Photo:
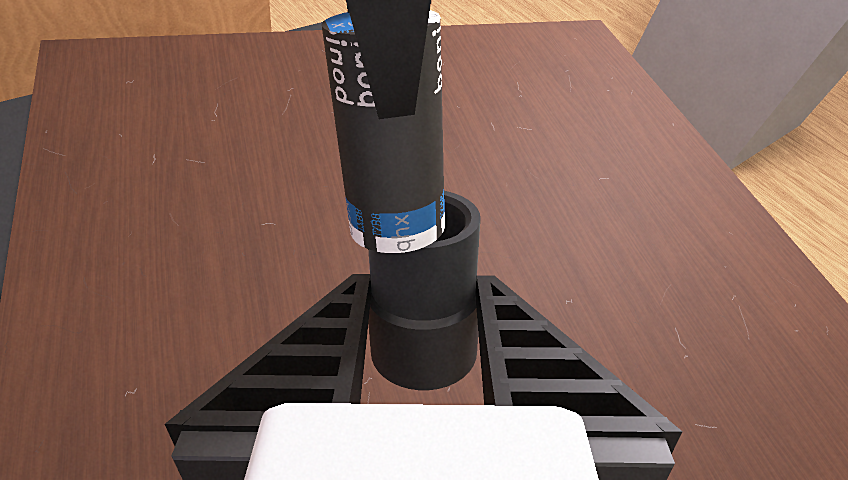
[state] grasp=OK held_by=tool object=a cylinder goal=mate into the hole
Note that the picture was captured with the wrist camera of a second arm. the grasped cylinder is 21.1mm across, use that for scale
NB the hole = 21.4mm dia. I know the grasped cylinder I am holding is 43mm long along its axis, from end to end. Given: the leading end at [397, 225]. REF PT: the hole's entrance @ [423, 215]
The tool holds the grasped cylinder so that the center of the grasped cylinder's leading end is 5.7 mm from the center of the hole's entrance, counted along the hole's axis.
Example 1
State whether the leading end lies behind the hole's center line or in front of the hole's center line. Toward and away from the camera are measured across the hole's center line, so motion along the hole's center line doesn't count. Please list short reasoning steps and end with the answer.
Leading end at [397, 225], hole at [423, 215]
Gap along the axis ≈ 5.7 mm
Pushed straight in, it lands at [398, 246]
Its miss has a component of 30.6 px toward the viewer
Scale that way ≈ 2.26 px/mm
Offset = 30.6 / 2.26 = 13.5 mm
So: in front
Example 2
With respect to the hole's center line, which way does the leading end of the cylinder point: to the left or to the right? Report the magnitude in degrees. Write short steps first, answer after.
Leading end at [397, 225]
20 mm back along its center line: [390, 142]
If it were straight, that would be at [394, 141]
The difference has a component of 3.6 px to the left
At about 4.96 px/mm, that's 3.6 / 4.96 = 0.7 mm
Its rear end leans asin(0.7 / 20) = 2° that way, so its leading end points to the right
So: right, 2°
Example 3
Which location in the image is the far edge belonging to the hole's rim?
[422, 194]
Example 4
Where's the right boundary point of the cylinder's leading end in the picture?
[444, 223]
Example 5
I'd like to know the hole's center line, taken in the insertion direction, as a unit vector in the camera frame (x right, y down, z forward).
[0.01, 0.83, 0.56]
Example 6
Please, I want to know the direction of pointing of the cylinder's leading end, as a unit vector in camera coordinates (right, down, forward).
[0.05, 0.82, 0.57]
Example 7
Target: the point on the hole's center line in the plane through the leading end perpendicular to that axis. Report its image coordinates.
[423, 195]
